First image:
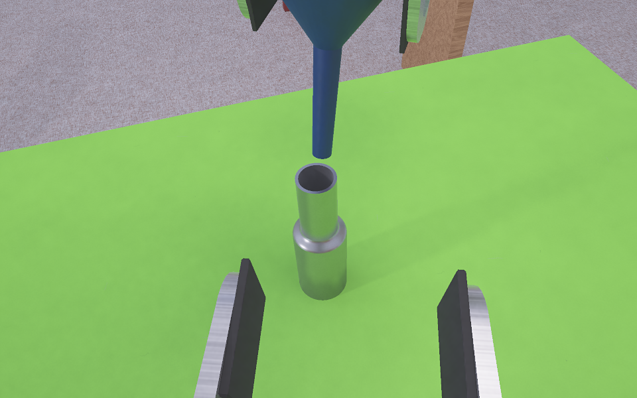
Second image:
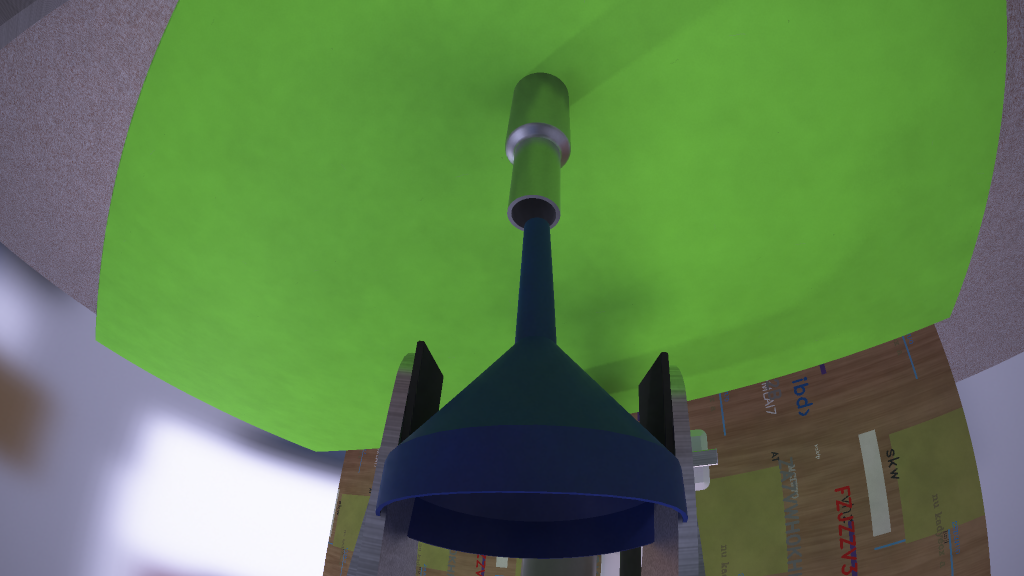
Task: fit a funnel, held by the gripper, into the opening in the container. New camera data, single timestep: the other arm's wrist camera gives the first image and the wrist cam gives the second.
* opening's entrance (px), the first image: [315, 177]
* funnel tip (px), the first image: [321, 153]
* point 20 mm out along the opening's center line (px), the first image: [313, 143]
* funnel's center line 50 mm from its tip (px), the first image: [328, 38]
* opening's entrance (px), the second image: [533, 214]
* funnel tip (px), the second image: [536, 227]
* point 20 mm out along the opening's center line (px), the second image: [530, 258]
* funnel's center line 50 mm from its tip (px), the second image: [535, 355]
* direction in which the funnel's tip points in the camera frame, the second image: [0.05, -0.71, 0.70]
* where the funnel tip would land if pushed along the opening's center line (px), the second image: [538, 204]
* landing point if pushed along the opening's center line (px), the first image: [322, 171]
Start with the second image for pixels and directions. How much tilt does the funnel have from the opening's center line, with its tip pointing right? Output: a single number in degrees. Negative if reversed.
-2
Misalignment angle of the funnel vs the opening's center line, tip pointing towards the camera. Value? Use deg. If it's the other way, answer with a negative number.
-8
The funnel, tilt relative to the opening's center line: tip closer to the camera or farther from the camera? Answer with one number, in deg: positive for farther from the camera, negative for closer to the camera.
8
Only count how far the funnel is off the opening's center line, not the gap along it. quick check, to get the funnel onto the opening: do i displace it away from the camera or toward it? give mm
away from the camera, 4.8 mm
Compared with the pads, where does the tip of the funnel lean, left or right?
left
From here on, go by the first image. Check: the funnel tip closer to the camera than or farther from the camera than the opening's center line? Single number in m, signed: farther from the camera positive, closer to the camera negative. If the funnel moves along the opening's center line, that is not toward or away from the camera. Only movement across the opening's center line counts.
0.0038
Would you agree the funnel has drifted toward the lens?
No
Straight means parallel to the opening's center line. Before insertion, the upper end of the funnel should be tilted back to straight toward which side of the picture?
Left
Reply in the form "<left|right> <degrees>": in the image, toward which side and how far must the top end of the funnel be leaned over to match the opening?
left 5
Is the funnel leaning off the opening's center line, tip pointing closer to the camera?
yes
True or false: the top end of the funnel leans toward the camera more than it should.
False
